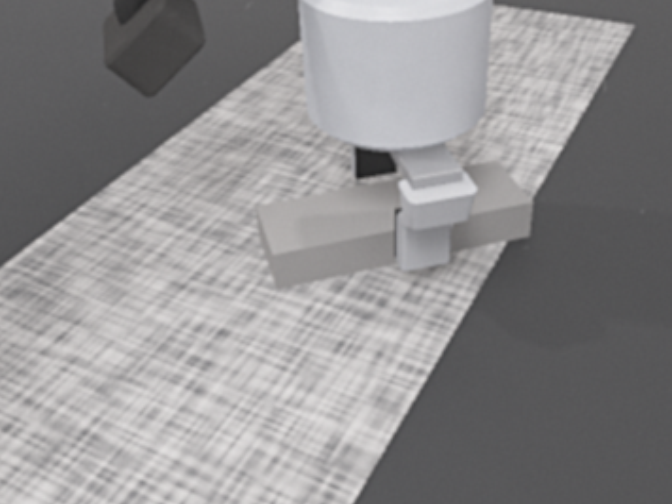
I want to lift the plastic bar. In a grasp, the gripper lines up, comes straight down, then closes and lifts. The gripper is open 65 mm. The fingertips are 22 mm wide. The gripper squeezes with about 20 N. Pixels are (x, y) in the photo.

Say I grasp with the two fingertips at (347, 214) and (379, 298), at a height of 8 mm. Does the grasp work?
No.
